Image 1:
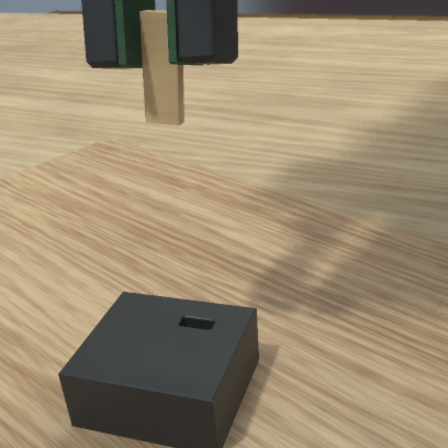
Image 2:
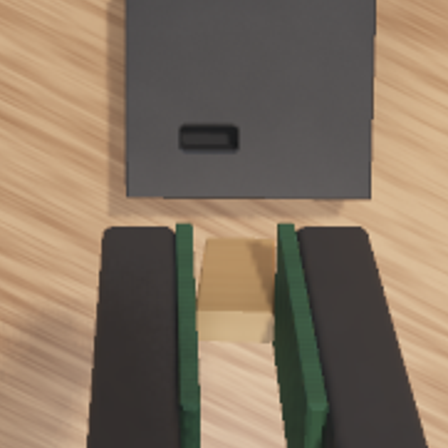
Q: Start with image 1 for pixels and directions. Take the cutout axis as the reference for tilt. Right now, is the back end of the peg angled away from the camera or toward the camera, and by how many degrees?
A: Away from the camera, 3 degrees
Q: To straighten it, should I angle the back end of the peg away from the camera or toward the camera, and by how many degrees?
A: Toward the camera, 3 degrees
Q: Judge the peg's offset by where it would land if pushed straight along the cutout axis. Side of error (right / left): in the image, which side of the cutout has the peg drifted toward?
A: Left
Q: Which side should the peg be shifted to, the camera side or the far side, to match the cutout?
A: The camera side, 5.9 mm.
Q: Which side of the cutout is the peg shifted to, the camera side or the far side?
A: The far side, 5.9 mm.
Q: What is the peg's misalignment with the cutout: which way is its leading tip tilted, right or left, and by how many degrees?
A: Left, 4 degrees
